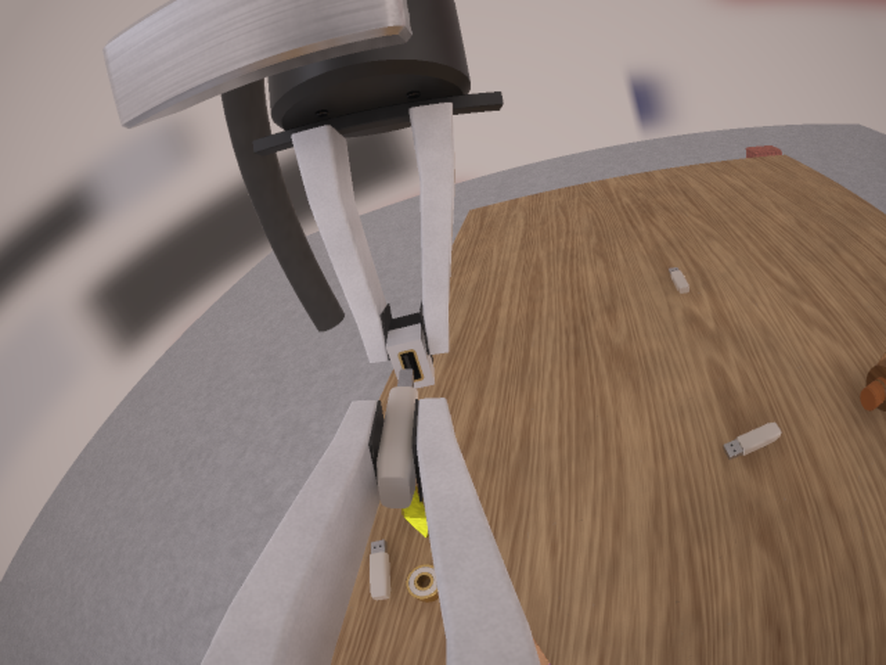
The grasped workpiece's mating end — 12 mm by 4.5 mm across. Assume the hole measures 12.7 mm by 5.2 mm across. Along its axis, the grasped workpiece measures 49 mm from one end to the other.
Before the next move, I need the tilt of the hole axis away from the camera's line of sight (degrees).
32.8°

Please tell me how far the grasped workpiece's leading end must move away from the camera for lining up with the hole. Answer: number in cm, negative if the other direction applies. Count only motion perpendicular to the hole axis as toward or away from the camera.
+0.22

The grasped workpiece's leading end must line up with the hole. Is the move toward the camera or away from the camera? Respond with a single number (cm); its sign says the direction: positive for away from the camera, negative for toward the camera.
+0.22

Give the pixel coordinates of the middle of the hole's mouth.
[411, 366]

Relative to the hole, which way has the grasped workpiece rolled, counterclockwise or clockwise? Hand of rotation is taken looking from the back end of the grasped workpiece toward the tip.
clockwise

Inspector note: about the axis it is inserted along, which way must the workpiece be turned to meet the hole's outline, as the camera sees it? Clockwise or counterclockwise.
counterclockwise

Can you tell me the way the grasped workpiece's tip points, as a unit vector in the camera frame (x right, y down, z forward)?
[-0.01, -0.43, 0.90]

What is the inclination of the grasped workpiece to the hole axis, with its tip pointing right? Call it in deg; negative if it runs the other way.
+2.9

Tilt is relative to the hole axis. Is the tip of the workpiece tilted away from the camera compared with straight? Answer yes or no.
yes

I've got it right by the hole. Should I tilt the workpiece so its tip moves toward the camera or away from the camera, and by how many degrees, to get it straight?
Tip toward the camera, 2.2°

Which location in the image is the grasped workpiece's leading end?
[407, 384]

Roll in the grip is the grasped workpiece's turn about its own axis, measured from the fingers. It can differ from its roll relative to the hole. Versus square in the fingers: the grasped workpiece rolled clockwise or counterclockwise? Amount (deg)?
clockwise, 2.7°

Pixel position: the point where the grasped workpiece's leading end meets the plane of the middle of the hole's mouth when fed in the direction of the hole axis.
[408, 361]

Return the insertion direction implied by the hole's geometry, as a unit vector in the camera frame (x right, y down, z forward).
[-0.06, -0.47, 0.88]

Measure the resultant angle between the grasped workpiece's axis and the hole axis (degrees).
3.6°
